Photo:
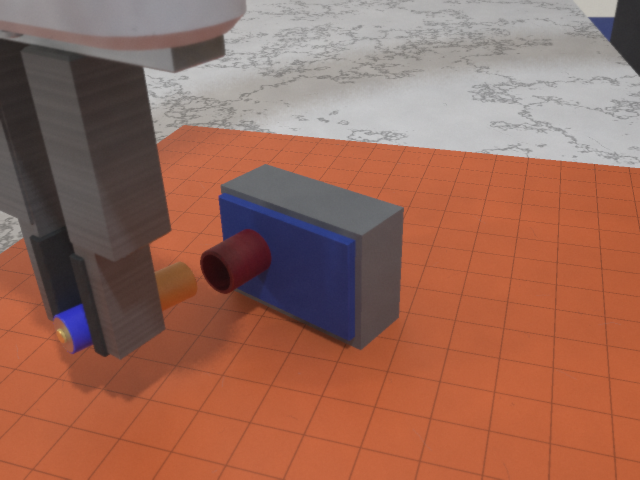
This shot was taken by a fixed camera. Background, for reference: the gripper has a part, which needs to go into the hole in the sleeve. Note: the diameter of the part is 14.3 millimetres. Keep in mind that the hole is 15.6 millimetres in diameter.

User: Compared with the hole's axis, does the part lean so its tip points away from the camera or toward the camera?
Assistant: toward
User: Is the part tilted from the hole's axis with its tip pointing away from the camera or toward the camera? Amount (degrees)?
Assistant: toward, 3°
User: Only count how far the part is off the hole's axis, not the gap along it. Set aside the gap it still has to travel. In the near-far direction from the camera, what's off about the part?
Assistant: It's too far from the camera.
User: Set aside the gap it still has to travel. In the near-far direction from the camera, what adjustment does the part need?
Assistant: Move it nearer the camera.
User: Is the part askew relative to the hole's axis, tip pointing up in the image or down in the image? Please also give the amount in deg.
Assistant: down, 5°
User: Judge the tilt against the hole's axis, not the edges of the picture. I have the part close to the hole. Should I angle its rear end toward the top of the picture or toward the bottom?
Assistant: Bottom
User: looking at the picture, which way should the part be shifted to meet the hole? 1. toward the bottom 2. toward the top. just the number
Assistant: 1
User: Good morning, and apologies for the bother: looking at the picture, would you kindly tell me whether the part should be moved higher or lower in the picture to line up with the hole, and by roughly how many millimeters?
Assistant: Lower, by 4 mm
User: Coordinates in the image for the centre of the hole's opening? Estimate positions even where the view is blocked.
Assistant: (216, 272)
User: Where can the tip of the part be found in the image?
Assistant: (186, 278)
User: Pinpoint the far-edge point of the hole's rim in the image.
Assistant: (206, 278)
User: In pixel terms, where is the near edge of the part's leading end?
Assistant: (194, 273)
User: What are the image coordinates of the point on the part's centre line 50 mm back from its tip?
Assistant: (63, 335)
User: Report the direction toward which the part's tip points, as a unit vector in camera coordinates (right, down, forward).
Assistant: [0.70, -0.35, 0.62]
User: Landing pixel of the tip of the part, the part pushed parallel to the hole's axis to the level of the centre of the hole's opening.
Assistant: (209, 265)
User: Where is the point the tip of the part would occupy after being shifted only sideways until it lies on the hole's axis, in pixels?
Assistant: (193, 286)
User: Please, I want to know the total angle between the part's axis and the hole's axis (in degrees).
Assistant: 6°
